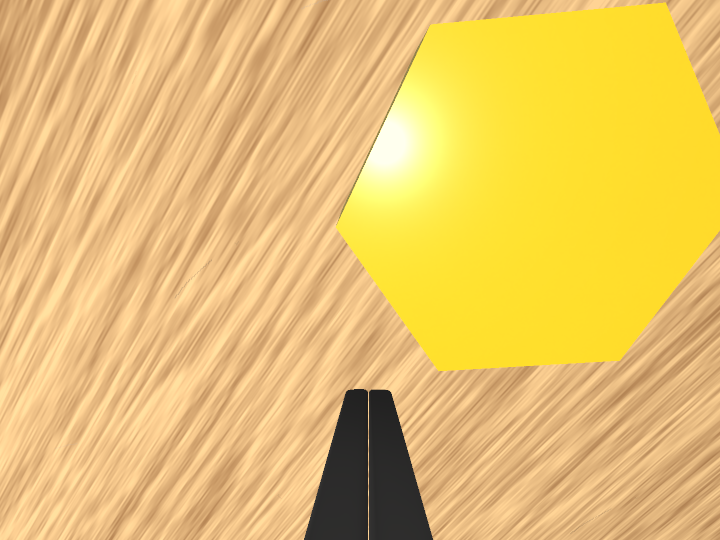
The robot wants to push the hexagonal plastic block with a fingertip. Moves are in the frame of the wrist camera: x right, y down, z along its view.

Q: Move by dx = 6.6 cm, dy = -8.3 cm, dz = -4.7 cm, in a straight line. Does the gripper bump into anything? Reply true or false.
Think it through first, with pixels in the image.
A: Path of the gripper's tip: (368, 397) to (717, 39)
Height above the table: 0.7 cm to 2.5 cm
After 1.9 cm, a finger hits the hexagonal plastic block at (438, 369).
Answer: true

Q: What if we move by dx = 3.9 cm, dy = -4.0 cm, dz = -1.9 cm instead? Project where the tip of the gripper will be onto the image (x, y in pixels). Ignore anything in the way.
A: (521, 264)
